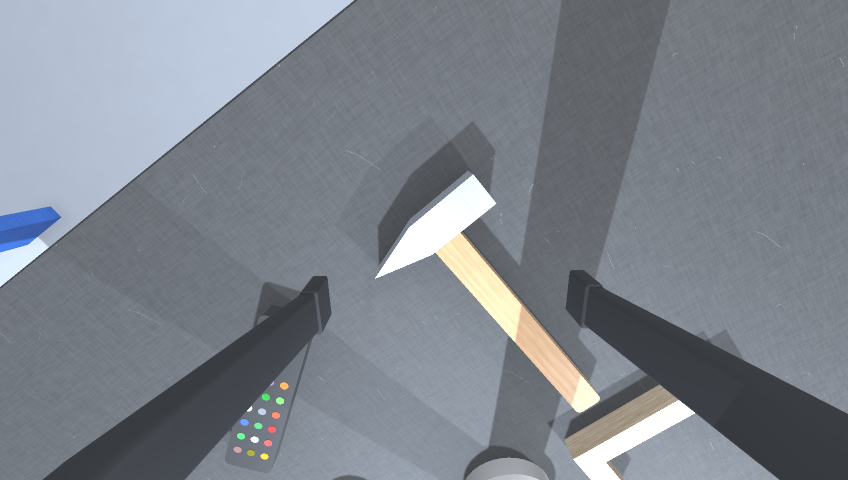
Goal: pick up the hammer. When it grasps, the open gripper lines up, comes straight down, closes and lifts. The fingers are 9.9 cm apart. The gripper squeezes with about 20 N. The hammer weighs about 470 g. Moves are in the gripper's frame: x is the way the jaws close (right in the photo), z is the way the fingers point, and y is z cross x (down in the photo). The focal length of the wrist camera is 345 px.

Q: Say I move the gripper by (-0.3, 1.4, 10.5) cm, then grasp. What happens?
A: It's held firmly, and lifts cleanly.
